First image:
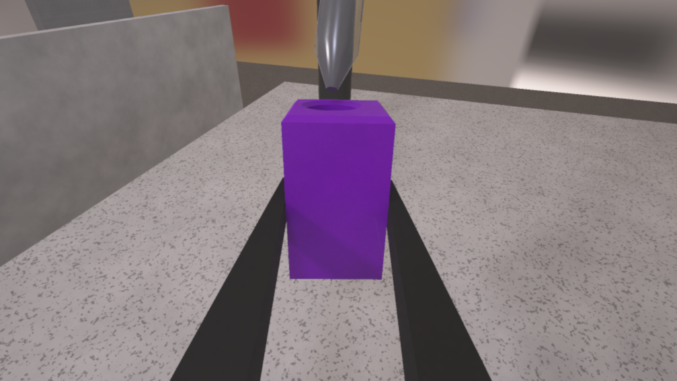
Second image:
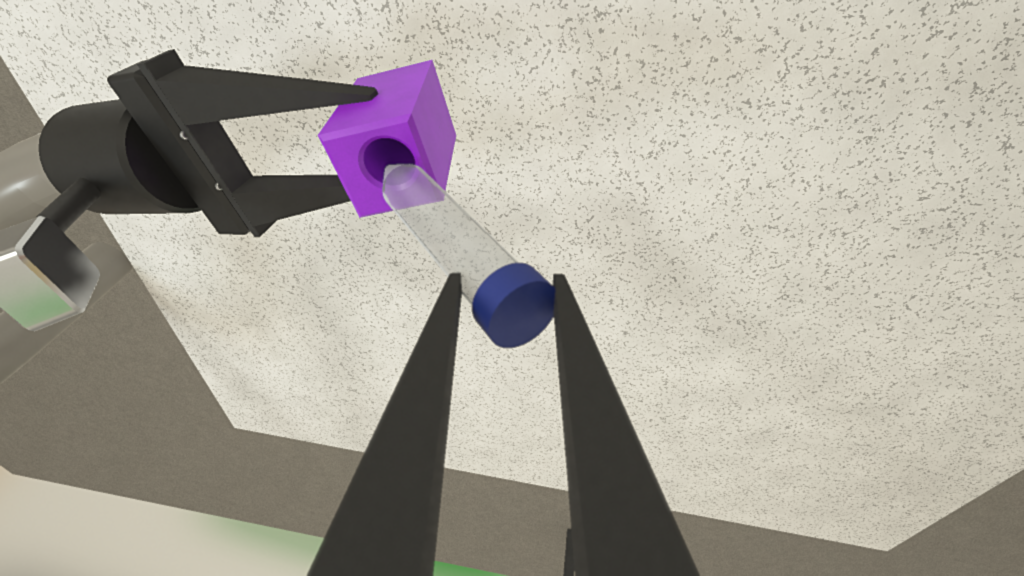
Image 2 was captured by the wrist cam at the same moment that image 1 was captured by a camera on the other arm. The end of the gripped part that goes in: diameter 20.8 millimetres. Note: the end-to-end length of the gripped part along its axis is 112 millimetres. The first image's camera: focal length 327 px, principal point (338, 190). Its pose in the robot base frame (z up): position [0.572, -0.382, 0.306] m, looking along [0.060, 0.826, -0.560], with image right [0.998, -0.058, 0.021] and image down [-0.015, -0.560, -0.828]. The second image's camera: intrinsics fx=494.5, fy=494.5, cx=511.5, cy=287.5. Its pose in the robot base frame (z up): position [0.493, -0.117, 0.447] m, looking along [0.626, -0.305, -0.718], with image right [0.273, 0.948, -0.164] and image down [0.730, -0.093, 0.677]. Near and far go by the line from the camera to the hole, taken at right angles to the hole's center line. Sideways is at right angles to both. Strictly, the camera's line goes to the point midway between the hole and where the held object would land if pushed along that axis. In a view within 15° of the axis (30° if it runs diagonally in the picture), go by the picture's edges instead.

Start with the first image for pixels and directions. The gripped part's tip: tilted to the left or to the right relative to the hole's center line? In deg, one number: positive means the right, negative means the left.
-6
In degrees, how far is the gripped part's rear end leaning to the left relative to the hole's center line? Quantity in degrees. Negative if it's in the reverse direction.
-6
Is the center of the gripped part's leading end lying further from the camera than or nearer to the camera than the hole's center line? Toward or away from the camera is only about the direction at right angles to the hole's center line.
Further
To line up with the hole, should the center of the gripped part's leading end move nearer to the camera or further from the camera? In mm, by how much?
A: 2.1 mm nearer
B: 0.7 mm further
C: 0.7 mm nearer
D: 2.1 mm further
A
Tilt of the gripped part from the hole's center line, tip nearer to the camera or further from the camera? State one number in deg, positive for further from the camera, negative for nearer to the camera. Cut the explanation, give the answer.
-31
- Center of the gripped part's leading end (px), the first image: (331, 89)
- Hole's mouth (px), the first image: (331, 104)
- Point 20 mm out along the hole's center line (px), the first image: (332, 58)
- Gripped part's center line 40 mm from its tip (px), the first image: (341, 8)
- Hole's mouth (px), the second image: (388, 164)
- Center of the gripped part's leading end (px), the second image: (390, 170)
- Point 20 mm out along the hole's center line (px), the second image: (380, 186)
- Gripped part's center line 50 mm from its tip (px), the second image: (437, 221)
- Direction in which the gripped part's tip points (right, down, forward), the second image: [-0.52, -0.55, 0.66]
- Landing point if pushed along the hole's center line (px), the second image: (393, 163)
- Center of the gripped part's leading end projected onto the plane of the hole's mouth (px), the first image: (331, 104)
